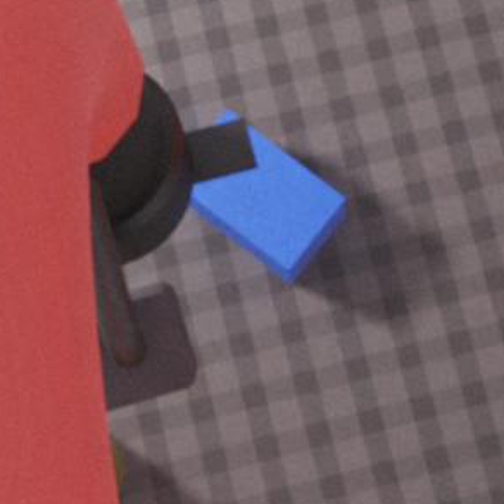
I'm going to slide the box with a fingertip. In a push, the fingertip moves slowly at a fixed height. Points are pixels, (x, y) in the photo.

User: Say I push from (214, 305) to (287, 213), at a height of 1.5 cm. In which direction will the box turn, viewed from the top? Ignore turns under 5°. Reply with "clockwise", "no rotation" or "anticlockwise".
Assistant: anticlockwise
